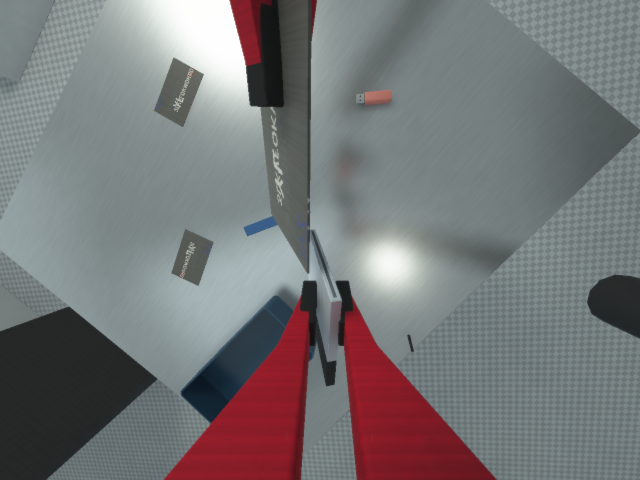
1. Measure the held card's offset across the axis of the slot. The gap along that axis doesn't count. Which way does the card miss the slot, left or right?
left

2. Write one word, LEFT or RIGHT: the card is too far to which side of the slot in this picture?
LEFT

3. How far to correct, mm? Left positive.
-16 mm

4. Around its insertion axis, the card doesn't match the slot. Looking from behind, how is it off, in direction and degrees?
Counter-clockwise by 15°

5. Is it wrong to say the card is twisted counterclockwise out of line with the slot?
No

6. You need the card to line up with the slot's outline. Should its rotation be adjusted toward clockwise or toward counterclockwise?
It should be adjusted toward clockwise.

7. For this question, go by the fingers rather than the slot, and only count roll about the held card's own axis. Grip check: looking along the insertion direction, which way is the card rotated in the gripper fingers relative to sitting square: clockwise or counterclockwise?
Clockwise

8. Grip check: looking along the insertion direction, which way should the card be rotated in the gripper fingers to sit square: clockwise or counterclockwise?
Counterclockwise

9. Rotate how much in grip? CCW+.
+13°

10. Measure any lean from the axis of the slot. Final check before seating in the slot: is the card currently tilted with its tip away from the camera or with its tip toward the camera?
It is tilted with its tip 7° away from the camera.

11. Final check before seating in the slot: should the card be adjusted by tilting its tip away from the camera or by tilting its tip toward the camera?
It should be adjusted by tilting its tip 7° toward the camera.

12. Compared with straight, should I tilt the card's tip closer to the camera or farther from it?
Closer to the camera.

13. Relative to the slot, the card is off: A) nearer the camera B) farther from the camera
B

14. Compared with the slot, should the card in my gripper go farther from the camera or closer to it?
It should go closer to the camera.
